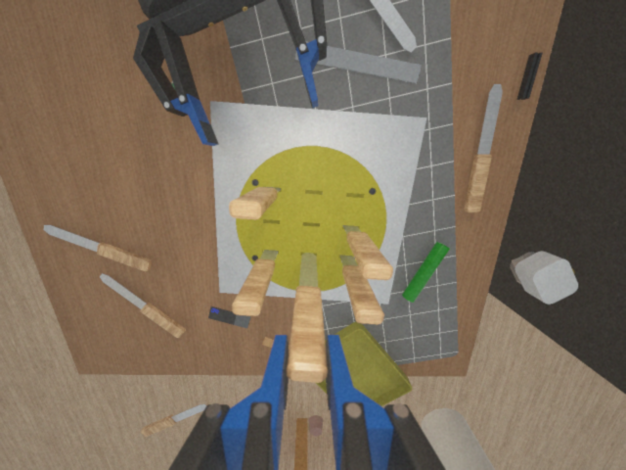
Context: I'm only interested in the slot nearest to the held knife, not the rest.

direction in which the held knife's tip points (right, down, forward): [0.01, -0.30, 0.95]

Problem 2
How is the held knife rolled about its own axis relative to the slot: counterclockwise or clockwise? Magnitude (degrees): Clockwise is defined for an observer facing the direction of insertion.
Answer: 0.9° clockwise
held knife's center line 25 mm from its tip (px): (308, 263)

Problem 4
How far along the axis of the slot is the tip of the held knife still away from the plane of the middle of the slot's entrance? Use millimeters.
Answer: Hard to tell from this far: probably 0 to 17 mm. A closer look would settle it.
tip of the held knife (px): (309, 253)

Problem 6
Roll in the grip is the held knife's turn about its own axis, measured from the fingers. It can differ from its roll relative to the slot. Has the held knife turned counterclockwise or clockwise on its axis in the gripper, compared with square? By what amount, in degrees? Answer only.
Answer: 5.0° clockwise
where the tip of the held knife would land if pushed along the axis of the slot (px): (309, 252)
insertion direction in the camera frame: [0.01, -0.31, 0.95]
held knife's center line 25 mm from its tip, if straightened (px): (308, 263)

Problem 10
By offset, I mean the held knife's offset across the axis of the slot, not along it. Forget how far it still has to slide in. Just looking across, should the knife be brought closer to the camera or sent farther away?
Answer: farther away

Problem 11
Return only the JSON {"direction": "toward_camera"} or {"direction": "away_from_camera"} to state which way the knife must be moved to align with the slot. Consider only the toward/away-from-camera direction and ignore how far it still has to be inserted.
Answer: {"direction": "away_from_camera"}
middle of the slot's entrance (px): (308, 254)

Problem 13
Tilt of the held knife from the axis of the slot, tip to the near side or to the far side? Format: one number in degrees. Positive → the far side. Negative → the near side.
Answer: 0.1
